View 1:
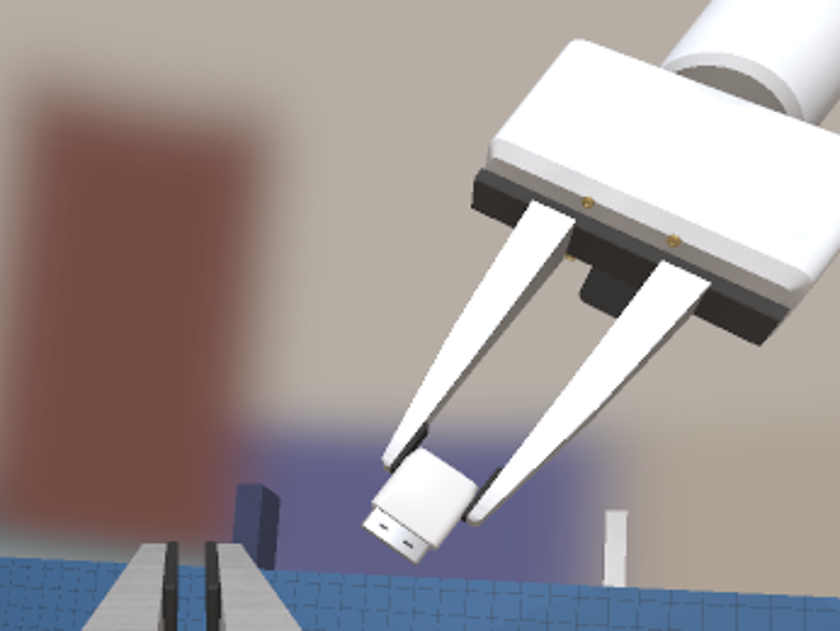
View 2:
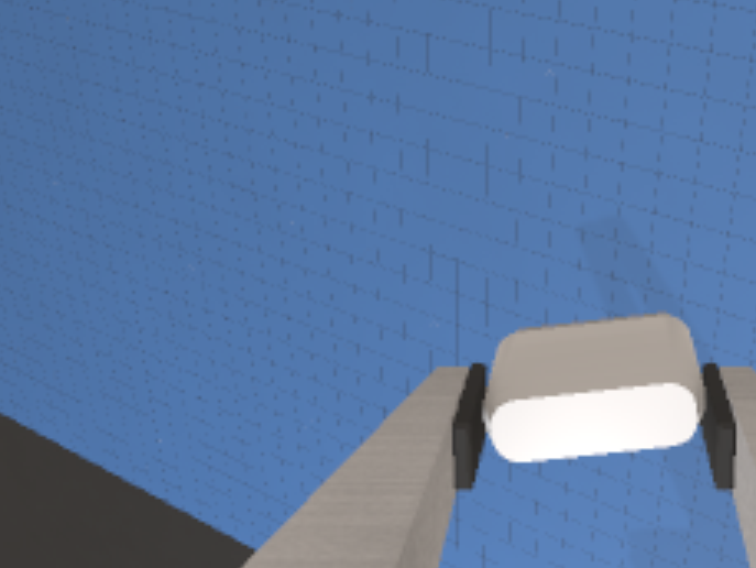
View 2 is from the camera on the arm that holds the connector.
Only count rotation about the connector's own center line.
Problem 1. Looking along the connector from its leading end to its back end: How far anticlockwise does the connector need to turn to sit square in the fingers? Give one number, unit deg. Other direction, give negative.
7
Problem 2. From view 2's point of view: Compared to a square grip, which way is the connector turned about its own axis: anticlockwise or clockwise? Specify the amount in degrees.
anticlockwise, 7°
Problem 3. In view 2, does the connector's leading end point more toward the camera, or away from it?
away
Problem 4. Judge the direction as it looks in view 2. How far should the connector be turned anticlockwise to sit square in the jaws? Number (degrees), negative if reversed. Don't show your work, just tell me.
-7
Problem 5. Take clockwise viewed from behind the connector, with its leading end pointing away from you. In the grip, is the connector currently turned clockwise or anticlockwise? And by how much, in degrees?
anticlockwise, 7°
